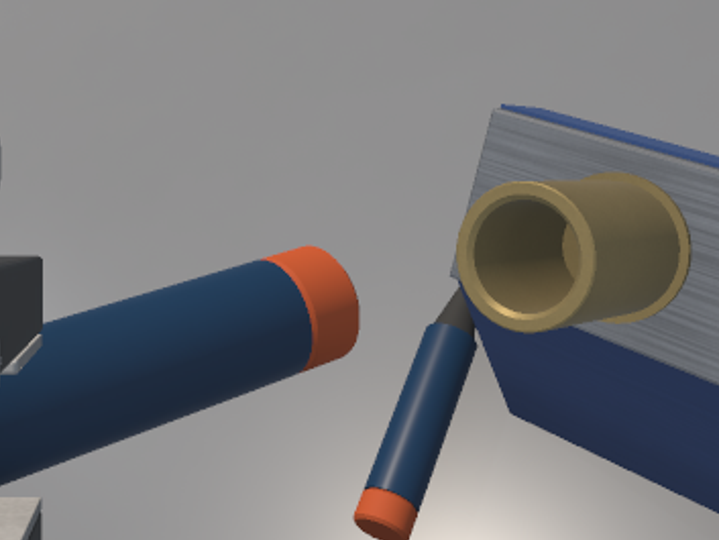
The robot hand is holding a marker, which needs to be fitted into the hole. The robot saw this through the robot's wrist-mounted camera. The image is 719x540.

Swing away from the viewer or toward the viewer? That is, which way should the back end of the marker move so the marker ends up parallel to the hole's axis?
Toward
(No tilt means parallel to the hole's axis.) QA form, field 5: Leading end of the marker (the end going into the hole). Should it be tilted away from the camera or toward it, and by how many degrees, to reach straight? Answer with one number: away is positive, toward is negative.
14°
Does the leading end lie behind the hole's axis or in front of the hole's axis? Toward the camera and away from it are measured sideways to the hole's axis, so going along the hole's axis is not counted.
In front
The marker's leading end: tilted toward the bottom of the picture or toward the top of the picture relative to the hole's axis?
Up
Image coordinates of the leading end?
x=324, y=300
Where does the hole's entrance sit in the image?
x=521, y=256
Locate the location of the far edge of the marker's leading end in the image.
x=293, y=301
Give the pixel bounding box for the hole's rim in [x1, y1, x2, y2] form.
[471, 199, 576, 314]
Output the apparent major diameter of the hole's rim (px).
115 px
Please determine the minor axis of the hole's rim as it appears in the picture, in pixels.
104 px
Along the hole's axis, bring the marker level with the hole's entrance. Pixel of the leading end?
x=569, y=269
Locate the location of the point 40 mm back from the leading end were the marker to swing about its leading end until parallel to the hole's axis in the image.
x=123, y=326
